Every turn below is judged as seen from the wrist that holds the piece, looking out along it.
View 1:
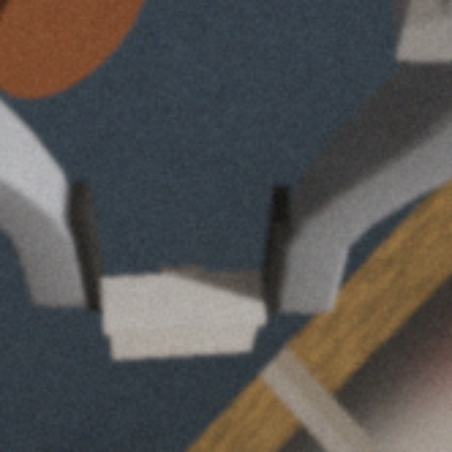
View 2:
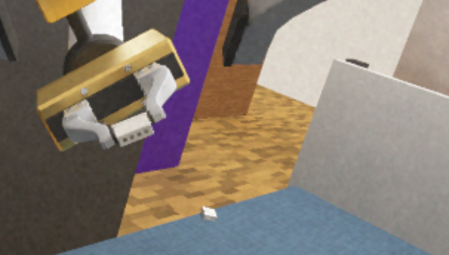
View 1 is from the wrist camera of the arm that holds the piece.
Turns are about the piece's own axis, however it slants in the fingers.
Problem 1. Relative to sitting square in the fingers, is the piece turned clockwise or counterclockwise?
counterclockwise

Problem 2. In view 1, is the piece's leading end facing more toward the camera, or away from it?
away
